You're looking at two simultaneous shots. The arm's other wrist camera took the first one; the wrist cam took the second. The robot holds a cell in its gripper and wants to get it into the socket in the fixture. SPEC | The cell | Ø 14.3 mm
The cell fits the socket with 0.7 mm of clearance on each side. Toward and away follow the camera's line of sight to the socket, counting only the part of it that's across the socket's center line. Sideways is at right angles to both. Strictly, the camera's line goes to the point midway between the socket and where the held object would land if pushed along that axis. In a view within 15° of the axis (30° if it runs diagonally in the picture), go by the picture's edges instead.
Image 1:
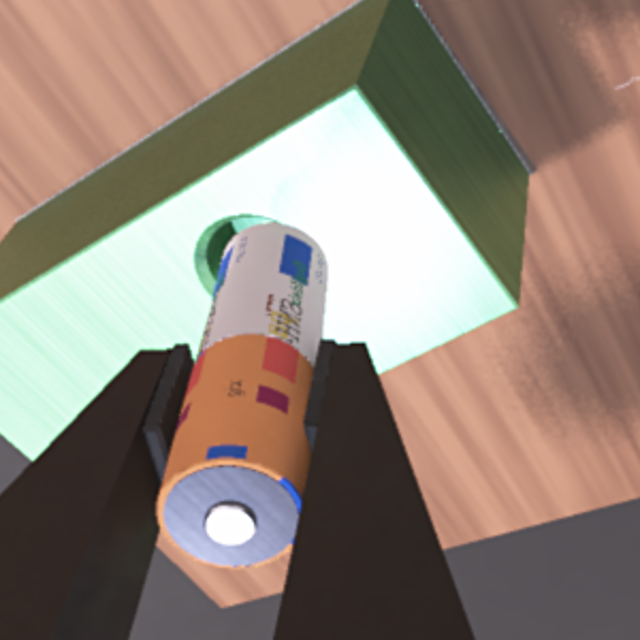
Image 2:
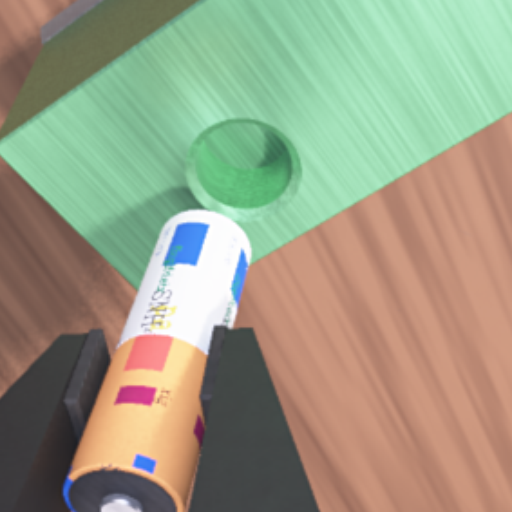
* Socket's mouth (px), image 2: (243, 171)
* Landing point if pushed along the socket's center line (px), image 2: (209, 211)
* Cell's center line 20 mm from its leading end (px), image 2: (178, 332)
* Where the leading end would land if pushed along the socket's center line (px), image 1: (292, 228)
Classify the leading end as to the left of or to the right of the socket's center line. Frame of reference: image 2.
Left
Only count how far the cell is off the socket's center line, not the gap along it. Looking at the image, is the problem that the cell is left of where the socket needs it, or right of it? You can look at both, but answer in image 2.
It's left of it.
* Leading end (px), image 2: (205, 246)
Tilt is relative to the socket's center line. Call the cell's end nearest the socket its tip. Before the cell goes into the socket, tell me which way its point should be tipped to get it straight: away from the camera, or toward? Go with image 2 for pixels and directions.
Away
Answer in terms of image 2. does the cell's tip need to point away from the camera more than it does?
yes
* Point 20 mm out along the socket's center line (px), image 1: (221, 351)
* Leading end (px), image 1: (276, 268)
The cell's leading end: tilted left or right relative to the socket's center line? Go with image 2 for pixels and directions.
Right
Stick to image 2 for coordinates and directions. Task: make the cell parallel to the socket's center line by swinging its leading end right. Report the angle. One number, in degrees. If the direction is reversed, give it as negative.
-7.2
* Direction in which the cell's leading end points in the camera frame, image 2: [0.07, -0.69, 0.72]
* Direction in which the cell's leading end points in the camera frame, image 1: [-0.08, -0.55, 0.83]
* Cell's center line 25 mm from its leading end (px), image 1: (257, 372)
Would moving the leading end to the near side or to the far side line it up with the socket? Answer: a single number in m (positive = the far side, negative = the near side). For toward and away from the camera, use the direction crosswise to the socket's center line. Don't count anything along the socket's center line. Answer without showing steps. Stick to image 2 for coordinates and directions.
-0.008
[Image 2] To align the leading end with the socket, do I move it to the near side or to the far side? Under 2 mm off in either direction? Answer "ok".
Near side
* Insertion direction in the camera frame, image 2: [-0.07, -0.63, 0.77]
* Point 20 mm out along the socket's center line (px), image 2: (239, 240)
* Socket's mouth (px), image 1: (256, 268)
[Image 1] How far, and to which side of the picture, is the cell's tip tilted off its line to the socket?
5.5° to the left
